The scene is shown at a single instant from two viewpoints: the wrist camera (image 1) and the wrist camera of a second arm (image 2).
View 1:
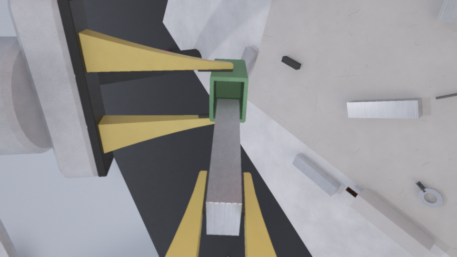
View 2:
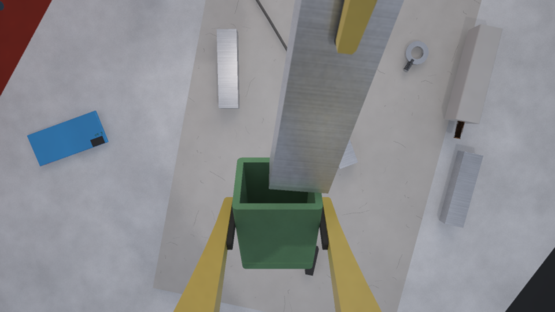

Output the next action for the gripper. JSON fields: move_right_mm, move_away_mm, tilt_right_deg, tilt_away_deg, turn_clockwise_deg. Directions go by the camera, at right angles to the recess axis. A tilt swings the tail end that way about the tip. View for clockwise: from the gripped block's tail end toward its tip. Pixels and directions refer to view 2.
{"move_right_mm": -7.5, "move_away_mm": -0.3, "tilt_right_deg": -7, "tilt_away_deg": 0, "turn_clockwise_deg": 0}

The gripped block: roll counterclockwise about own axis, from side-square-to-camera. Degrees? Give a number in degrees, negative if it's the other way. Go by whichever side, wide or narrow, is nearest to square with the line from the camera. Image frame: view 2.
14

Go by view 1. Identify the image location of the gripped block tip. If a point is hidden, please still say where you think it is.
[227, 113]

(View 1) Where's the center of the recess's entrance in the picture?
[228, 100]

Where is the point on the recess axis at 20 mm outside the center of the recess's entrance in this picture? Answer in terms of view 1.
[228, 113]

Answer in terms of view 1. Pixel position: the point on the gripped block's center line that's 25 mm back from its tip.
[226, 135]

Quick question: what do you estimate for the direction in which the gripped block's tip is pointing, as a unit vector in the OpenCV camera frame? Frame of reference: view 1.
[0.02, -0.58, 0.82]

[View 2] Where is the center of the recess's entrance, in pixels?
[277, 181]

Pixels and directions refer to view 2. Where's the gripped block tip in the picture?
[297, 176]

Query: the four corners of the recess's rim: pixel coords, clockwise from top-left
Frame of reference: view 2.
[243, 162], [311, 162], [315, 203], [239, 203]

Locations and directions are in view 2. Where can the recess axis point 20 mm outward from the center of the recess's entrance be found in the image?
[277, 143]

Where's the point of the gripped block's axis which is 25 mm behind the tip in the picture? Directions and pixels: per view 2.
[311, 125]

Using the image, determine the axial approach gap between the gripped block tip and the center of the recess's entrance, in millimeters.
3.3

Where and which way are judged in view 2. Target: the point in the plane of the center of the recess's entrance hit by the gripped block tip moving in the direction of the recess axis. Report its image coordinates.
[297, 181]

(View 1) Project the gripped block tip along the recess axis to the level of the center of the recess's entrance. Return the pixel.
[227, 111]

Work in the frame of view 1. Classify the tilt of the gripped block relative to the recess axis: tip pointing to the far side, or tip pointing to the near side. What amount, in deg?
7° to the near side
